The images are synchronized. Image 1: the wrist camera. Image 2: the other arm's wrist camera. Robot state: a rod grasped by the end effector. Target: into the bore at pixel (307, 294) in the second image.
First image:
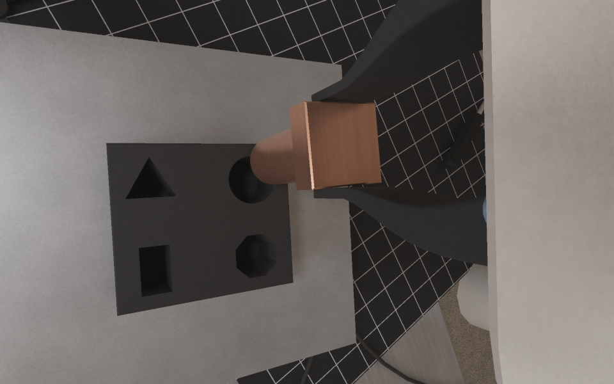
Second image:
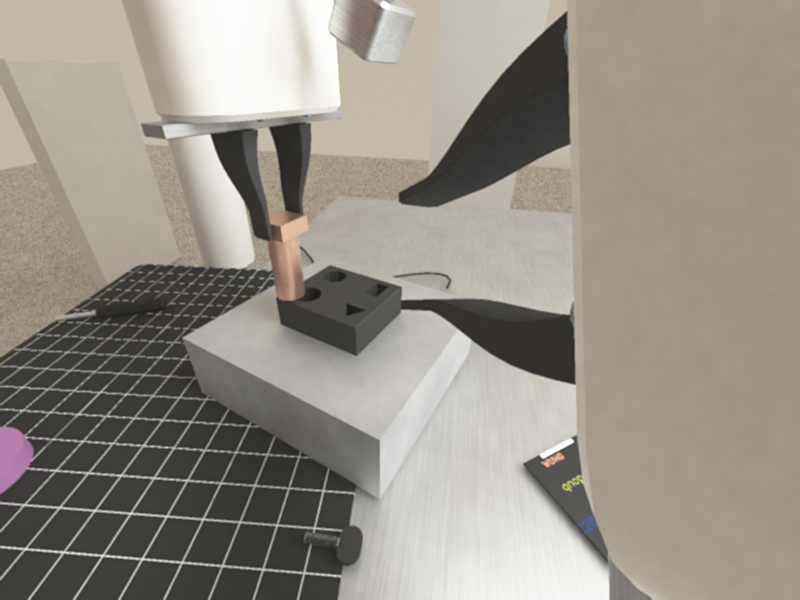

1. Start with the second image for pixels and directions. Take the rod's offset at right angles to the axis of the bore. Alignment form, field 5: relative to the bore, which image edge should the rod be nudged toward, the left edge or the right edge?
Right edge

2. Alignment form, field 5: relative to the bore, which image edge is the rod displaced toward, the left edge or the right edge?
Left edge

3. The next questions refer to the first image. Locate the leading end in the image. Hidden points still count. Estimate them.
(272,161)

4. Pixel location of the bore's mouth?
(252,179)

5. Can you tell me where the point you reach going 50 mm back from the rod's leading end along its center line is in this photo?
(329,147)

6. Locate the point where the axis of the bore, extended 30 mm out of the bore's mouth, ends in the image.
(278,176)

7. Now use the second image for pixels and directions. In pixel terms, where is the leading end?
(291,293)

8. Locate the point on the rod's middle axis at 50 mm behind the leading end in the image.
(281,230)

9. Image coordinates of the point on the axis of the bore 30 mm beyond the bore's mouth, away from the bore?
(303,258)

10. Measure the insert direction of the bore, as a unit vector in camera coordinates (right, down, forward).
[-0.02, 0.85, 0.53]

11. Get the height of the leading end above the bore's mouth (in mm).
2.0 mm

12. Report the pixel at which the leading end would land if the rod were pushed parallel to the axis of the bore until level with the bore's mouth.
(291,295)

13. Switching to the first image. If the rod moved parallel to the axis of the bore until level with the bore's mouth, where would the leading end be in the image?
(270,161)

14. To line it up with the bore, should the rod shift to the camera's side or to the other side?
the camera's side

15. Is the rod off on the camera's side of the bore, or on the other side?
the other side
